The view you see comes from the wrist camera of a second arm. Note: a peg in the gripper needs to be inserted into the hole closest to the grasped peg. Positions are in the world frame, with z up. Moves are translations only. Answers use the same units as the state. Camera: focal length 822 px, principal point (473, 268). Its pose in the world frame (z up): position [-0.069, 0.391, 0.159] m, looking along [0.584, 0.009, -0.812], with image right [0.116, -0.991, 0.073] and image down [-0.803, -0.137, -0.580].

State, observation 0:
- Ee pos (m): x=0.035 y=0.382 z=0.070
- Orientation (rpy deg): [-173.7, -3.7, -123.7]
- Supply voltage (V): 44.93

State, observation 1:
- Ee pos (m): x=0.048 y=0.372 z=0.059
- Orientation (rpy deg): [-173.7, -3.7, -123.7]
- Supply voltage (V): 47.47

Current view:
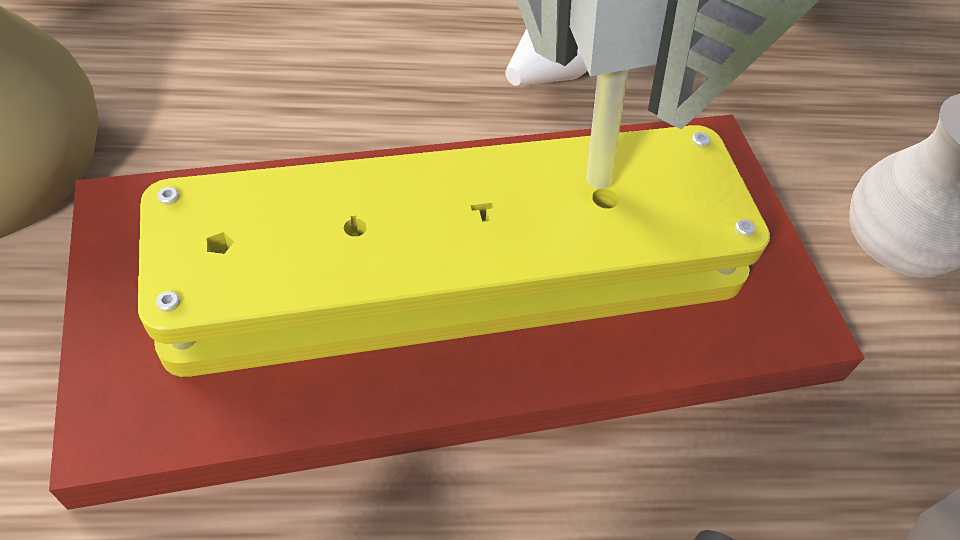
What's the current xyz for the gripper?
x=0.048 y=0.372 z=0.059
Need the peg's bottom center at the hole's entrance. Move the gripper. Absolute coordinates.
x=0.045 y=0.370 z=0.057
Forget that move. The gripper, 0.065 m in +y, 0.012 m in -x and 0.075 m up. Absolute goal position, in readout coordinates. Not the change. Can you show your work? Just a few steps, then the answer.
Now at x=0.048 y=0.372 z=0.059
Move by x=-0.012 y=0.065 z=0.075
x: 0.048 - 0.012 = 0.036
y: 0.372 + 0.065 = 0.437
z: 0.059 + 0.075 = 0.134
=> x=0.036 y=0.437 z=0.134
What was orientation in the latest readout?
[-173.7, -3.7, -123.7]
